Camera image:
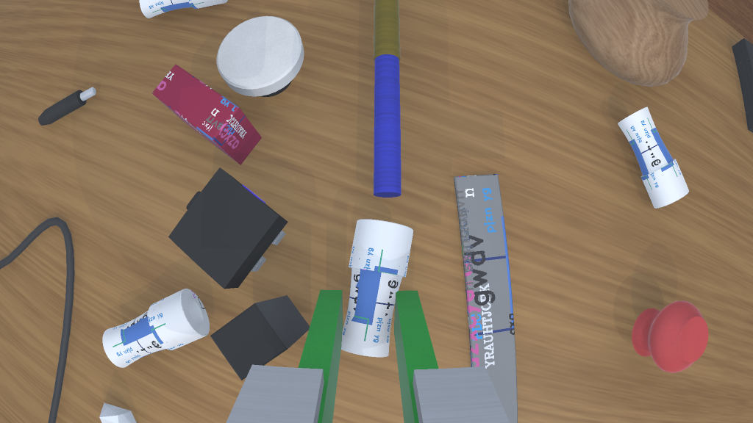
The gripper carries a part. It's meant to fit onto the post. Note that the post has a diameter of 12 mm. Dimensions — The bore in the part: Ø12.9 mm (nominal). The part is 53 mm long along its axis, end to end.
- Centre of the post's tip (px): (387, 194)
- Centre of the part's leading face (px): (385, 225)
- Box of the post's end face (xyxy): [373, 191, 401, 197]
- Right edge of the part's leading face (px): (413, 230)
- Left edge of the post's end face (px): (373, 194)
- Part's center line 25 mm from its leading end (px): (374, 284)
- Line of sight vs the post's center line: 78°
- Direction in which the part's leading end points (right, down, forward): [0.17, -0.97, 0.18]
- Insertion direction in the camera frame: [0.01, -0.99, 0.16]
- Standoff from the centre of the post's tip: 13.8 mm
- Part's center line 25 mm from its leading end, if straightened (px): (385, 285)
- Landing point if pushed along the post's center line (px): (385, 193)

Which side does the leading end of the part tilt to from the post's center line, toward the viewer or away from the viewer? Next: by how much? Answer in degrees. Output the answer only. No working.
Away, 1°

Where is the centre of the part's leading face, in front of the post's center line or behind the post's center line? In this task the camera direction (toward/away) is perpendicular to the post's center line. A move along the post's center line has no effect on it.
In front
